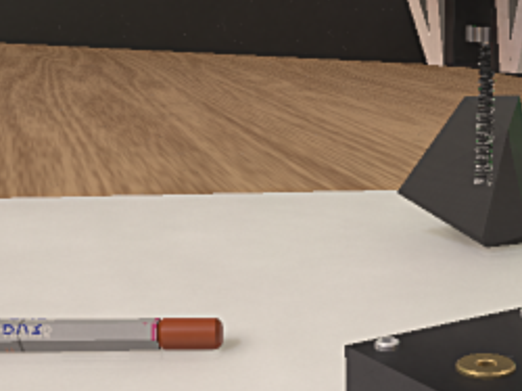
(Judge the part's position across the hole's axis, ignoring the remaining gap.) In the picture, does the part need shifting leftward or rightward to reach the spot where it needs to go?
It needs shifting rightward.
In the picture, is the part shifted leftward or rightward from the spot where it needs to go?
It's shifted leftward.
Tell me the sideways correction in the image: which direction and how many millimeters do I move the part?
Right, 1.4 mm
